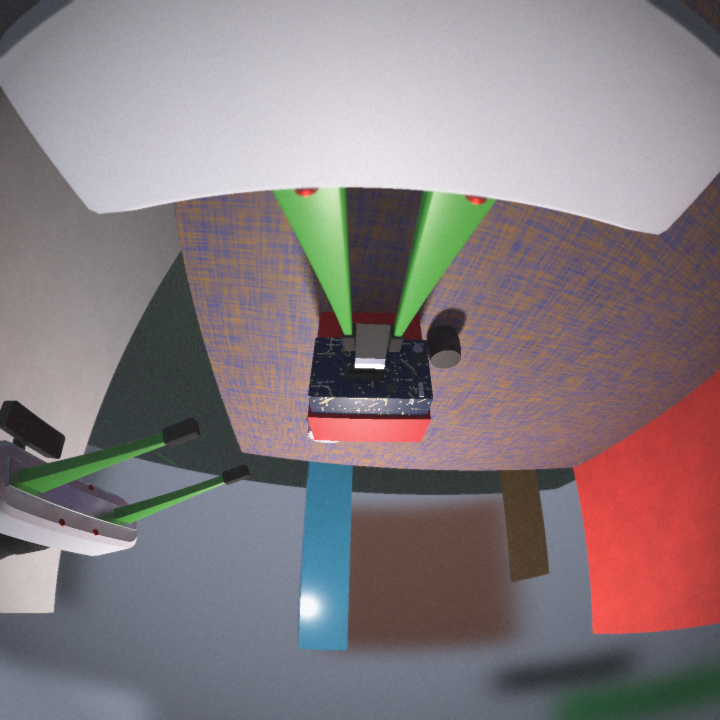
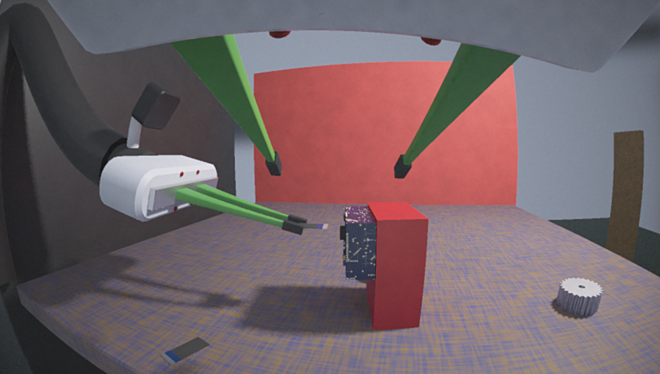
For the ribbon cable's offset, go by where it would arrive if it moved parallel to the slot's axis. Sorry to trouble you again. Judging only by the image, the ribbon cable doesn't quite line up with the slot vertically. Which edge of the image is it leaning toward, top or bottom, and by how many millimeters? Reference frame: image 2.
Top, 5.6 mm
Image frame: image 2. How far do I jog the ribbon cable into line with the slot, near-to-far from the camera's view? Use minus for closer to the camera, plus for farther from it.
-2.4 mm
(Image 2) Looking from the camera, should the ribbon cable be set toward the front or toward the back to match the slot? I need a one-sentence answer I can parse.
It should be set toward the front.
